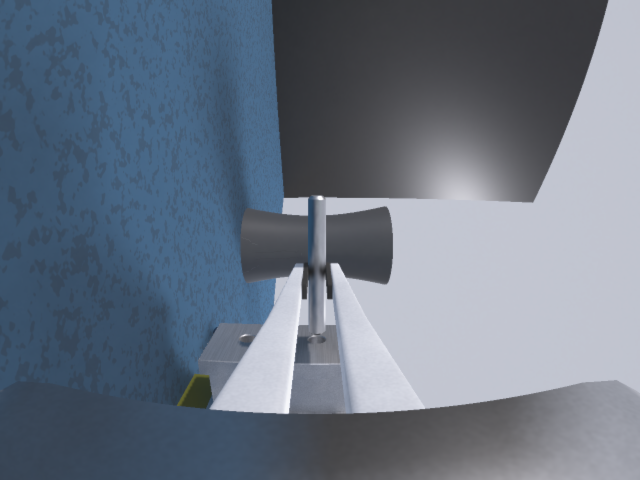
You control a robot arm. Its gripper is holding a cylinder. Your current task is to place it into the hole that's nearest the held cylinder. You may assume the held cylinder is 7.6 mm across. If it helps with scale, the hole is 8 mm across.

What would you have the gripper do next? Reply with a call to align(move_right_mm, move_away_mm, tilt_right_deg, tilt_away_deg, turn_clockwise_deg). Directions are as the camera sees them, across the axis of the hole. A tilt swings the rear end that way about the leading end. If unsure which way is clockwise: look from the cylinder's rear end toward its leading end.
align(-0.1, 0.0, 0, 0, 0)
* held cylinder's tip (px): [317, 332]
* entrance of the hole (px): [316, 339]
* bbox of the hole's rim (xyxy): [308, 335, 325, 343]
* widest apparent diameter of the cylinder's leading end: 11 px
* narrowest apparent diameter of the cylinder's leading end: 5 px
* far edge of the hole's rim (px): [316, 335]
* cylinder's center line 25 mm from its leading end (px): [317, 281]
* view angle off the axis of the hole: 63.2°
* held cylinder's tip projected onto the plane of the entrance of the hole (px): [317, 339]
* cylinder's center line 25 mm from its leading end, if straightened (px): [317, 281]
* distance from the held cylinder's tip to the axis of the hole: 0 mm
